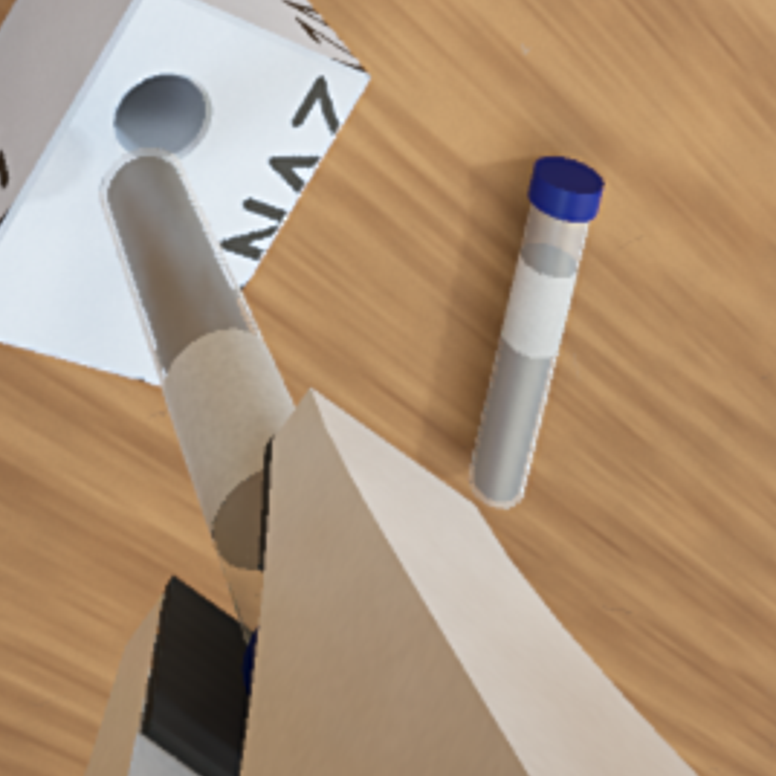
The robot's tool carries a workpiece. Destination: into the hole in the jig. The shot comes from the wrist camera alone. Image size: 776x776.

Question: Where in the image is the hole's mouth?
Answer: (161, 119)

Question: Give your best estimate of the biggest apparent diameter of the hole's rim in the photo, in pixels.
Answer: 97

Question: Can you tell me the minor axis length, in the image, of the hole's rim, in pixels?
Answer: 80

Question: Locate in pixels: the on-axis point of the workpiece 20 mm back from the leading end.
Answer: (178, 277)

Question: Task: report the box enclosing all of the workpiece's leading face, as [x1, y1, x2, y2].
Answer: [102, 147, 179, 218]

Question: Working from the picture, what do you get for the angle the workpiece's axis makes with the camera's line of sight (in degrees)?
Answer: 36

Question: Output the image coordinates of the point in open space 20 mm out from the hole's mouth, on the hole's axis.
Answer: (200, 200)

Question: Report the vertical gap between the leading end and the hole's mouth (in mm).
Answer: 8.2

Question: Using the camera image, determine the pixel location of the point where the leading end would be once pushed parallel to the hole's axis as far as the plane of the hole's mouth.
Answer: (127, 150)

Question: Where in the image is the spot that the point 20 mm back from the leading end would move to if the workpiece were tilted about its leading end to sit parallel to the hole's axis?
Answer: (180, 276)

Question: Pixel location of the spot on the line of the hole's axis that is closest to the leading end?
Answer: (176, 150)

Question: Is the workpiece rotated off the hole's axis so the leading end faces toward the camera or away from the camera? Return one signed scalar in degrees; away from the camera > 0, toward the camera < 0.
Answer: 0

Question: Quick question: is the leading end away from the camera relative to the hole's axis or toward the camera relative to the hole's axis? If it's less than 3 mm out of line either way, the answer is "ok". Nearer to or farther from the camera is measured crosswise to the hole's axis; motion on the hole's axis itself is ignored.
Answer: ok

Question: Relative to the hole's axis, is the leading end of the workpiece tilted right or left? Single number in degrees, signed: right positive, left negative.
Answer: 1

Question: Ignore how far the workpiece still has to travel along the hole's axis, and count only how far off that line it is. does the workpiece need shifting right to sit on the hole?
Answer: yes
